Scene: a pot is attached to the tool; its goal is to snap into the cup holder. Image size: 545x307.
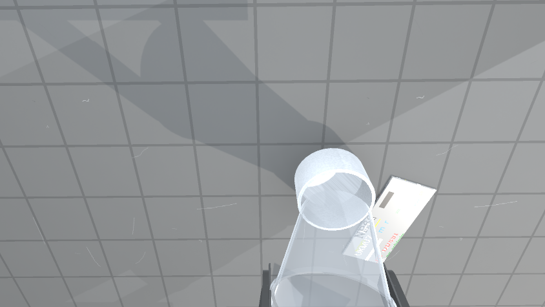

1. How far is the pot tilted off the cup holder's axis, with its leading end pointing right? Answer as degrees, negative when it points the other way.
+14
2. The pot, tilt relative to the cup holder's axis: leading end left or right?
Right
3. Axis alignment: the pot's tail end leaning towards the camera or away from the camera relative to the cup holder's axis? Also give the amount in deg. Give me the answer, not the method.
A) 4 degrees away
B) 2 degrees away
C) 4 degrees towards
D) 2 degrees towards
B
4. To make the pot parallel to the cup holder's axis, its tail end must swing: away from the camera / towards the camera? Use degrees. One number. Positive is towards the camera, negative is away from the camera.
+2
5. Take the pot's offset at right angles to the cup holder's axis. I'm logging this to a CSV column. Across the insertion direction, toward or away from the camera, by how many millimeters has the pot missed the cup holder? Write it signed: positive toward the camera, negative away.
-1.2
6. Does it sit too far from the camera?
Yes.
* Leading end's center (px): [335, 216]
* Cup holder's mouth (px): [336, 202]
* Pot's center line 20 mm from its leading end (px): [333, 247]
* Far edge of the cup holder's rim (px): [343, 227]
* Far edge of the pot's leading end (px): [342, 240]
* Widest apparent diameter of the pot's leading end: 72 px
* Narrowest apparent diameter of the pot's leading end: 49 px
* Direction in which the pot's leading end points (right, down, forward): [0.22, -0.54, 0.81]
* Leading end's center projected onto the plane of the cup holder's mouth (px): [332, 204]
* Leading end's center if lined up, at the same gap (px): [340, 213]
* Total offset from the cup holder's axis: 2.9 mm
